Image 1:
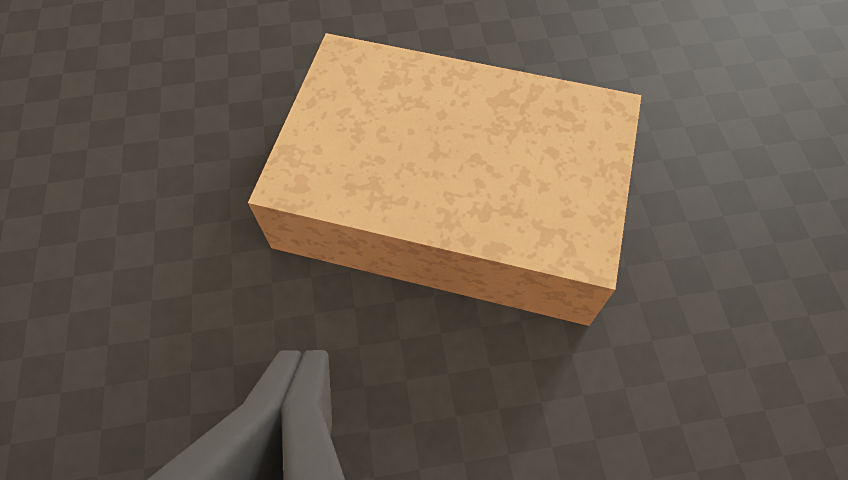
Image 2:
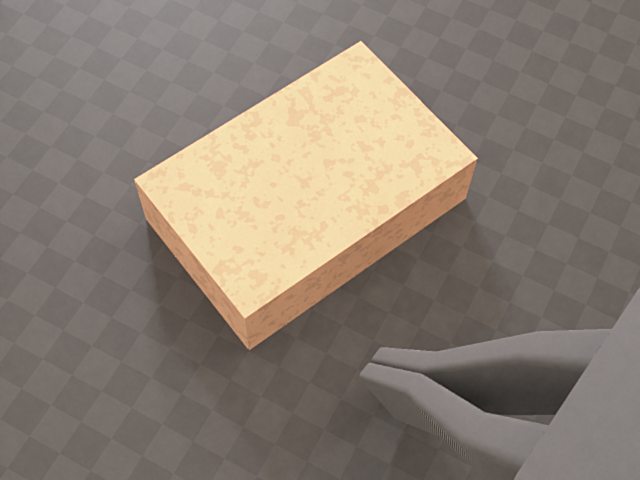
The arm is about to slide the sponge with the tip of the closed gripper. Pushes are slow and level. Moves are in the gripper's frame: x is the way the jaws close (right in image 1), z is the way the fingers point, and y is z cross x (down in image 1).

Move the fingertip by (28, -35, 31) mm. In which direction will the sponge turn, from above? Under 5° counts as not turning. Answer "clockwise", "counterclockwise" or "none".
none

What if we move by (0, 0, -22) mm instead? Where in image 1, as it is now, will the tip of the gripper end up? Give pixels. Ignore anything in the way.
(286, 440)

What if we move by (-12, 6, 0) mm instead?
(259, 410)

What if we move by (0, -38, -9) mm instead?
(285, 252)
